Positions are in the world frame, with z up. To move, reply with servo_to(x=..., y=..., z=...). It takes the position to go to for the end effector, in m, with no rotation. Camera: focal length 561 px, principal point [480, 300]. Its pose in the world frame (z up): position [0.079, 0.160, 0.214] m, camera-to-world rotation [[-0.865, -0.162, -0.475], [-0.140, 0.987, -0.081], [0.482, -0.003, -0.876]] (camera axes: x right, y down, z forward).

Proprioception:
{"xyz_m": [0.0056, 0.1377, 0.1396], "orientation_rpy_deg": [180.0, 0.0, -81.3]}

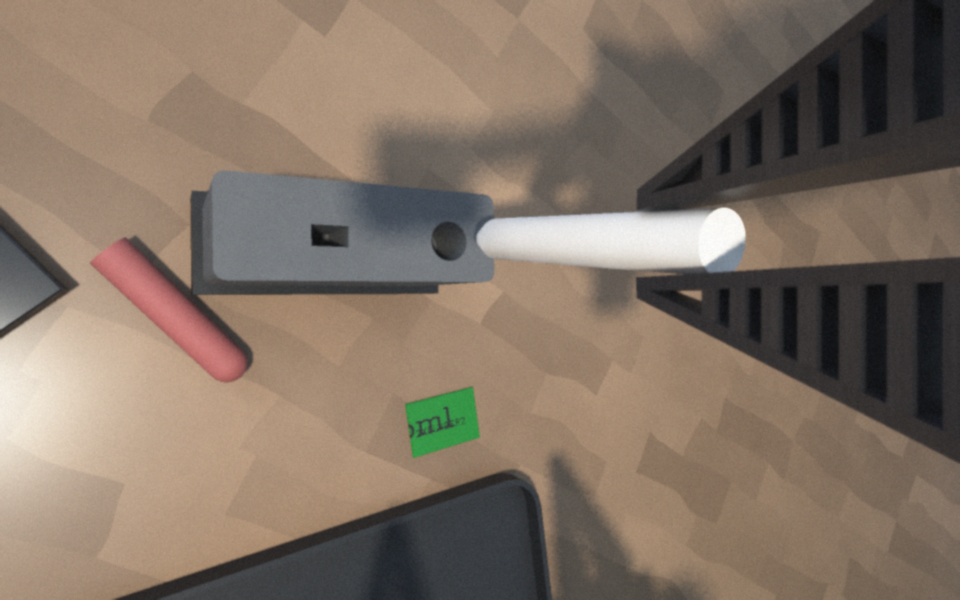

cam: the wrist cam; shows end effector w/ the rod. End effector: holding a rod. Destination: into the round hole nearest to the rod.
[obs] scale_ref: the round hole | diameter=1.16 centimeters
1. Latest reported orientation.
[180.0, 0.0, -81.3]

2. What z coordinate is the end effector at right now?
0.1396 m

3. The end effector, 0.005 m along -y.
servo_to(x=0.0056, y=0.1327, z=0.1396)

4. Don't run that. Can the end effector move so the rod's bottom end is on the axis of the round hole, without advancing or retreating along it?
servo_to(x=0.0122, y=0.1389, z=0.1396)
